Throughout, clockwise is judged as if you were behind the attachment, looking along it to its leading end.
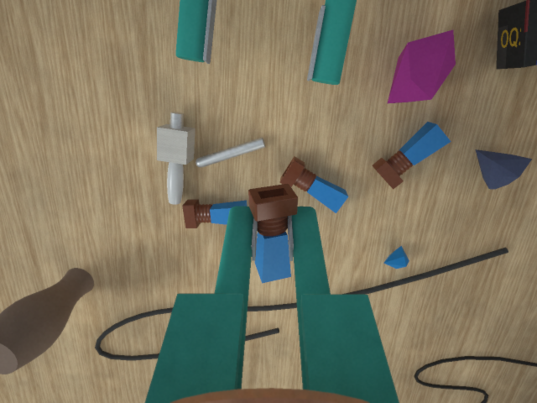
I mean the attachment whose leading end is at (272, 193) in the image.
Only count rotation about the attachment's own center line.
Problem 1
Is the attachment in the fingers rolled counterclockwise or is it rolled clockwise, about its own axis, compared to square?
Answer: clockwise
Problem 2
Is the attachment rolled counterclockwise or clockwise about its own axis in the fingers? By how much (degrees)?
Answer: clockwise, 17 deg
